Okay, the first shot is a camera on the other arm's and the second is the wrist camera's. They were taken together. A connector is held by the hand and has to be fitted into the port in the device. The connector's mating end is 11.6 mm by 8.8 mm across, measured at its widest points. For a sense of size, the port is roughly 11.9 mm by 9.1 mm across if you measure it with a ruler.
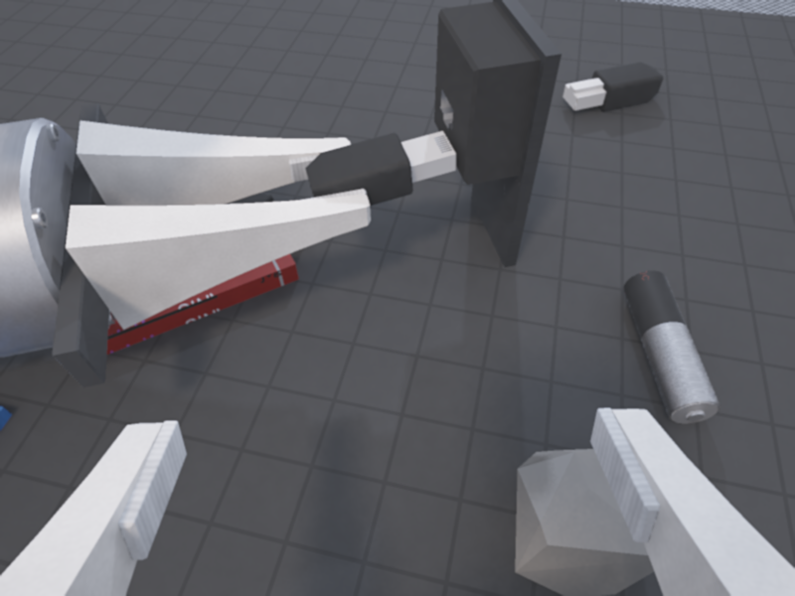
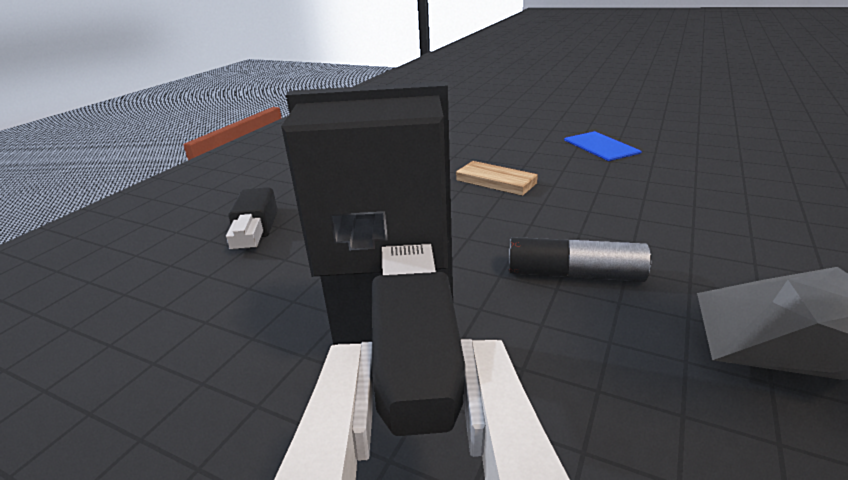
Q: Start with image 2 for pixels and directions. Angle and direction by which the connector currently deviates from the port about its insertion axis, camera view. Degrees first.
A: 2° clockwise
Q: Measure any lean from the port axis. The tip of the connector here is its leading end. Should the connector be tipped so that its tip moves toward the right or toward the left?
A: Its tip should move toward the right.
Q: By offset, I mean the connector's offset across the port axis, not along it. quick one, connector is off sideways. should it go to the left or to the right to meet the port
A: to the left
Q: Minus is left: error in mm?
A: 11.9 mm
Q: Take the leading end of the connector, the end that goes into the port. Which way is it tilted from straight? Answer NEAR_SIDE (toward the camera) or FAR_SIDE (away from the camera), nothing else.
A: NEAR_SIDE
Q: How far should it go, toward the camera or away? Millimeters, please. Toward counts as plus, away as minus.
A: +5.8 mm
